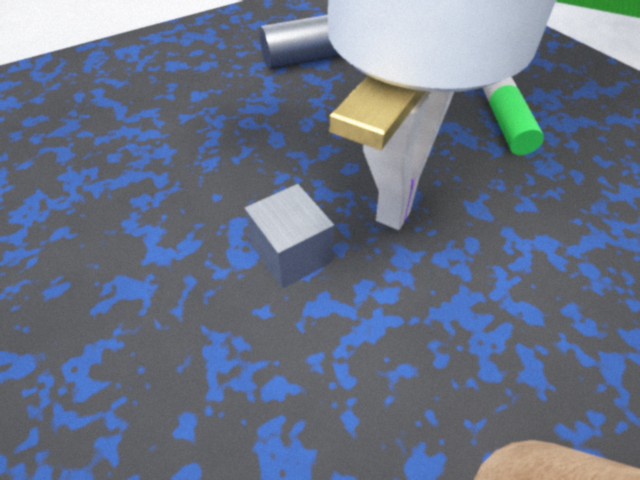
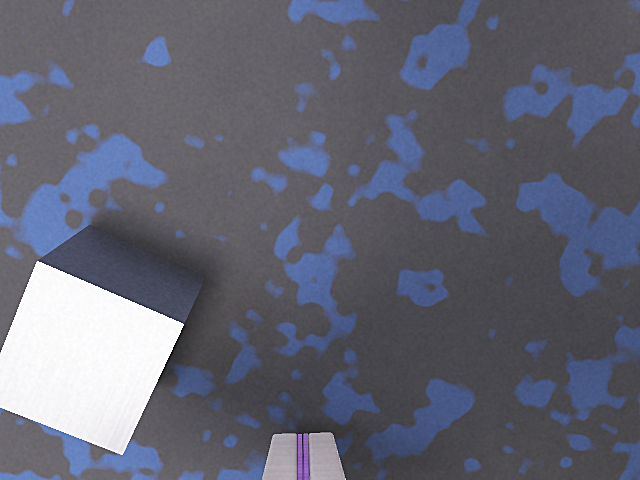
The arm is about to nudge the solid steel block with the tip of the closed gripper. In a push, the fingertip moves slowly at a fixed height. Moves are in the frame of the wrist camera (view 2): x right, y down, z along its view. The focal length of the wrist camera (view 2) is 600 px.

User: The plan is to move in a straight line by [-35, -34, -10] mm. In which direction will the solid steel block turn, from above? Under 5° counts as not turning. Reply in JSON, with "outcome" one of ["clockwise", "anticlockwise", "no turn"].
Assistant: {"outcome": "anticlockwise"}
